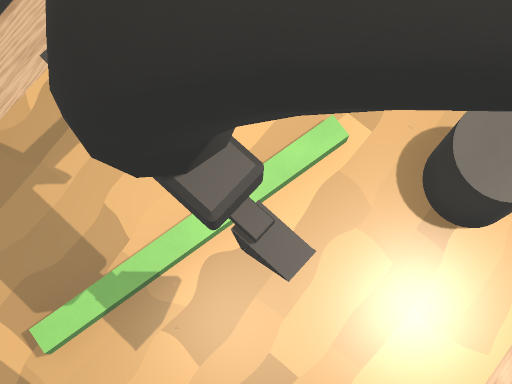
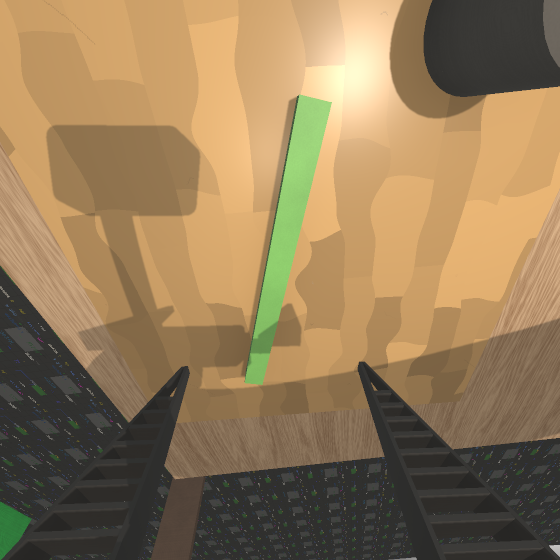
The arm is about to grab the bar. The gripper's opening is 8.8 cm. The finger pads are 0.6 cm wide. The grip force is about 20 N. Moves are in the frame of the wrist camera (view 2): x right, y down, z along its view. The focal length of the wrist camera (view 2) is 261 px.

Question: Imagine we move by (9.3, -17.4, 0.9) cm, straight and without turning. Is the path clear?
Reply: No

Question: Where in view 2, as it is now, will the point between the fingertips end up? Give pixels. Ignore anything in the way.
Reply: (441, 47)

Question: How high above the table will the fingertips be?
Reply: 0.3 cm

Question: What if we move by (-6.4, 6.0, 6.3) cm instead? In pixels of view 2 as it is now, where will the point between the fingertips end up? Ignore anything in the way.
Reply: (191, 418)

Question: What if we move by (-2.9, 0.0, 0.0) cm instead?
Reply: (218, 367)

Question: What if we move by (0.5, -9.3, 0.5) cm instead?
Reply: (283, 192)

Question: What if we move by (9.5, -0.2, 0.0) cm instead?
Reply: (456, 363)
